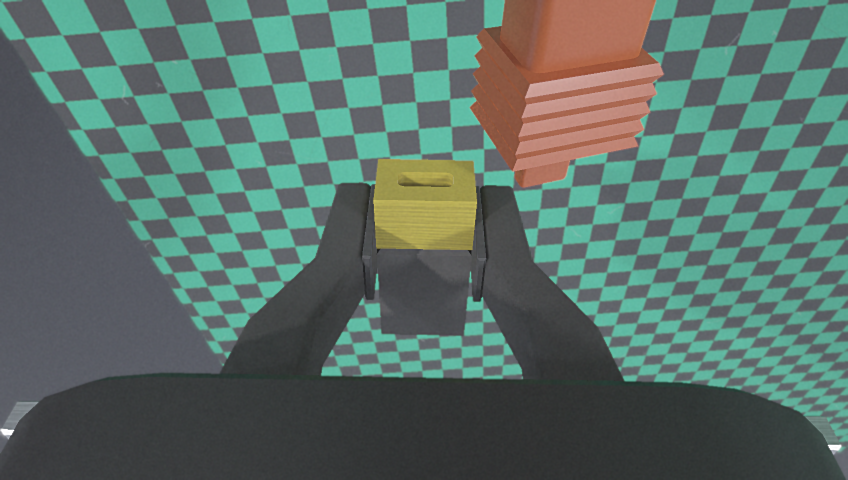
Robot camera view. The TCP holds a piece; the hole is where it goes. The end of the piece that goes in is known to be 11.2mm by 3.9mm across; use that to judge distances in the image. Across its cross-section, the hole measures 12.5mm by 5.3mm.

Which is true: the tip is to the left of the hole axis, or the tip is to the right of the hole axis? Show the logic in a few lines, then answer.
Tip at (539, 178), hole at (425, 179)
Gap along the axis ≈ 3.5 mm
Pushed straight in, it lands at (537, 190)
Its miss has a component of 112.5 px to the right
Scale that way ≈ 4.49 px/mm
Offset = 112.5 / 4.49 = 25.1 mm
=> Right

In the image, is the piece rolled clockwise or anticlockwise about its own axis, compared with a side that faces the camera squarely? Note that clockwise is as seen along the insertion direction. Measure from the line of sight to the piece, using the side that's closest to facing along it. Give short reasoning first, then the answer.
Across its tip, its midline runs from (517, 182) to (561, 173)
Square to the camera, that would run from (515, 173) to (564, 182)
So it's rolled about 34° anticlockwise
=> Anticlockwise

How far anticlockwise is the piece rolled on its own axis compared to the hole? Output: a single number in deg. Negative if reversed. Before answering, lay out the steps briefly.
Across its tip, its midline runs from (517, 182) to (561, 173)
Matched to the hole, that would run from (515, 177) to (564, 178)
So it's rolled about 19° anticlockwise
=> 19

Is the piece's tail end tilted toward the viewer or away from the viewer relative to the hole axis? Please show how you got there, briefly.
If it were straight, the piece would be seen about 54° from end-on
It's seen about 51° from end-on
Its tail end leans 54 - 51 = 3° toward the viewer, so its tip points away from the viewer
=> Toward

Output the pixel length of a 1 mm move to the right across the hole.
4.4

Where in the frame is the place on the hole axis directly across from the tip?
(425, 166)

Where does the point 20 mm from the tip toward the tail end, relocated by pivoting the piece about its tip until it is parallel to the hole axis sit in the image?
(554, 95)
